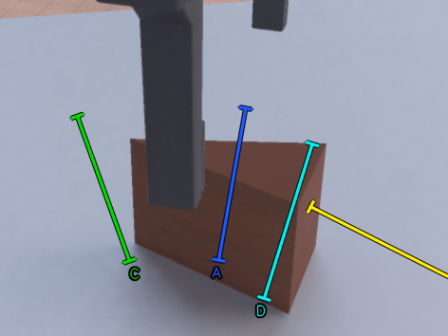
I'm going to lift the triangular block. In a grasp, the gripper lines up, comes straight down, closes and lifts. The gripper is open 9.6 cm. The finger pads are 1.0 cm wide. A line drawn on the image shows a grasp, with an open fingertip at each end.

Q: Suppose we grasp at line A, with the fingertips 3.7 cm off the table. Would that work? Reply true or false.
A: true
